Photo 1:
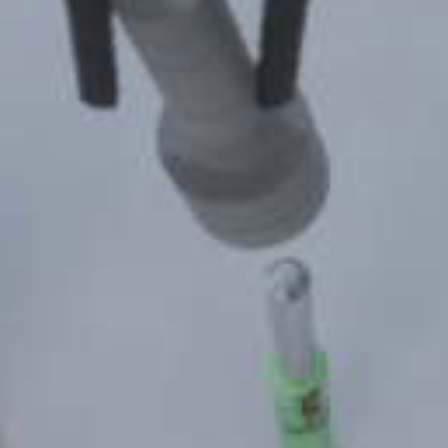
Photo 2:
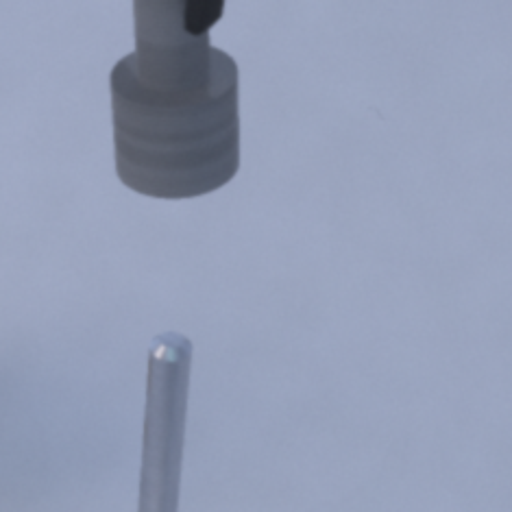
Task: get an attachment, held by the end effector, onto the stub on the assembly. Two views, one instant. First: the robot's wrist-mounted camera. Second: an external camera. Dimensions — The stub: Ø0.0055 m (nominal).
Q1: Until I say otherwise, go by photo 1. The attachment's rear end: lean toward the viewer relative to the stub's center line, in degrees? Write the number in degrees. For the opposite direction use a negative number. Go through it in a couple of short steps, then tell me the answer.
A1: If it were straight, the attachment would be seen about 24° from end-on
It's seen about 26° from end-on
Its rear end leans 26 - 24 = 2° away from the viewer, so its bottom points toward the viewer
So: -2
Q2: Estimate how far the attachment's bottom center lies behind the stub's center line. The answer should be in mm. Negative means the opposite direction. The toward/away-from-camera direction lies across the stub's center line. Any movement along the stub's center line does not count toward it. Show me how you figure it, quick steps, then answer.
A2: Photo 1: bottom at (258, 181), stub at (286, 276)
Photo 2: bottom at (177, 165), stub at (171, 339)
Let g be the gap along the axis, d the offset away from photo 1's camera, and s the offset to the right in photo 1
s ≈ -1.7 mm
In photo 1 it looks 9.8 mm out along the axis: 0.34 g + 0.94 d + 0.01 s = 9.8
In photo 2 it looks 20.8 mm out along the axis: 0.74 g + 0.55 d - 0.39 s = 20.8
Solving: g = 26.6 mm, d = 0.8 mm
So: 0.8
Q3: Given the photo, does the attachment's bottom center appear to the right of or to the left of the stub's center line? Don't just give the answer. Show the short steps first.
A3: Bottom at (258, 181), stub at (286, 276)
Gap along the axis ≈ 26.6 mm
Pushed straight on, it lands at (271, 271)
Its miss has a component of 14.5 px to the left
Scale that way ≈ 8.52 px/mm
Offset = 14.5 / 8.52 = 1.7 mm
So: Left
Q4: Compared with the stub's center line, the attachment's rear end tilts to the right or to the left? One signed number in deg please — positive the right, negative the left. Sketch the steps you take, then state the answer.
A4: Bottom at (258, 181)
30 mm back along its center line: (189, 41)
If it were straight, that would be at (237, 38)
The difference has a component of 48.3 px to the left
At about 11.97 px/mm, that's 48.3 / 11.97 = 4.0 mm
Its rear end leans asin(4.0 / 30) = 8° that way, so its bottom points to the right
So: -8
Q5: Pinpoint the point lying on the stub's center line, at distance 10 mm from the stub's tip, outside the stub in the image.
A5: (283, 245)
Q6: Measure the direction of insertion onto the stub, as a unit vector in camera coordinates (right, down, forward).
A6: [0.08, 0.46, 0.88]
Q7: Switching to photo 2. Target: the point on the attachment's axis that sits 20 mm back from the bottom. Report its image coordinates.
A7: (171, 16)
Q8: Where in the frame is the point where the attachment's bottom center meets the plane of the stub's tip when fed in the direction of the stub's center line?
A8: (164, 330)
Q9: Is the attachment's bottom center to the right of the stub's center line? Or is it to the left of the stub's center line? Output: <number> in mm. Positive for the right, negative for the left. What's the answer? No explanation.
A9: -0.9
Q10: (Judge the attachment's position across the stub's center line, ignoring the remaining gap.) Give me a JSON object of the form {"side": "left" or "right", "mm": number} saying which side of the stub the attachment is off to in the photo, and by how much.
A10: {"side": "left", "mm": 0.9}
